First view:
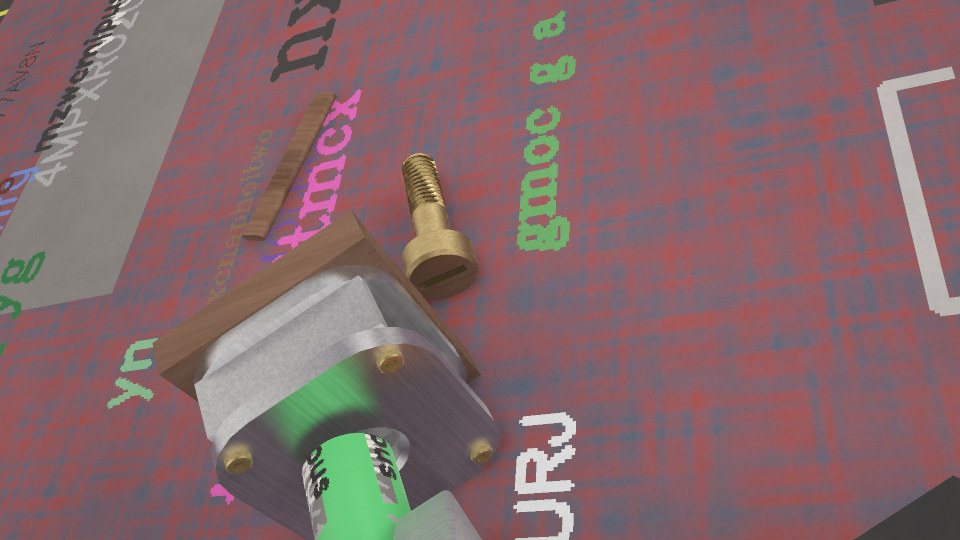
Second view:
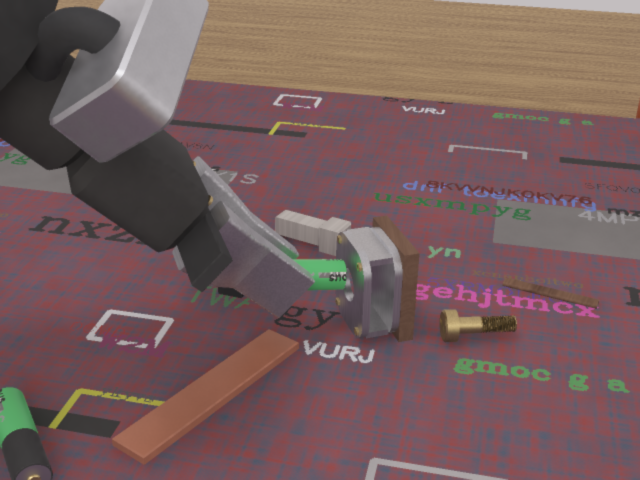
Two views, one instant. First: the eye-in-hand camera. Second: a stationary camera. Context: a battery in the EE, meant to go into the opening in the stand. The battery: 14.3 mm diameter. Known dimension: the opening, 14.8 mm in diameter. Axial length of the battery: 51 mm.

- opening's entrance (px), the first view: (361, 463)
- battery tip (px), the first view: (347, 463)
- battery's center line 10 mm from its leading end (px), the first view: (360, 515)
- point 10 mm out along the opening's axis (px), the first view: (381, 513)
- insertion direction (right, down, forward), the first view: [-0.40, -0.62, 0.68]
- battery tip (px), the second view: (342, 274)
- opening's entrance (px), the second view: (347, 283)
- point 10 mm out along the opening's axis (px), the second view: (327, 286)
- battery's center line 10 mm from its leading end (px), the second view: (321, 274)
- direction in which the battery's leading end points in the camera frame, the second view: [0.96, -0.01, 0.29]
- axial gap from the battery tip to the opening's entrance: 3 mm
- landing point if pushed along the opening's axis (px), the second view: (347, 273)
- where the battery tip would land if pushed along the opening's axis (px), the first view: (343, 450)
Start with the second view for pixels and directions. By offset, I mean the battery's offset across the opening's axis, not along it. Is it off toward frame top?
Yes
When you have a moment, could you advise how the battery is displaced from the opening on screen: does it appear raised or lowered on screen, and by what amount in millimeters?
Raised, 5 mm
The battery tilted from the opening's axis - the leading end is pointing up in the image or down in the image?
down
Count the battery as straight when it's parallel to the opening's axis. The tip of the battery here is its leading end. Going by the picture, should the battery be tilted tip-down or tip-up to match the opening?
tip-up
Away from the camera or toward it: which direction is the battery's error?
Toward the camera.
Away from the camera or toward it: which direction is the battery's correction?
Away from the camera.
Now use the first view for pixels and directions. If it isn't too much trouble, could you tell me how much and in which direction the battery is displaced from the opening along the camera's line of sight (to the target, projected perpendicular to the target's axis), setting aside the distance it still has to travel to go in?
5 mm toward the camera
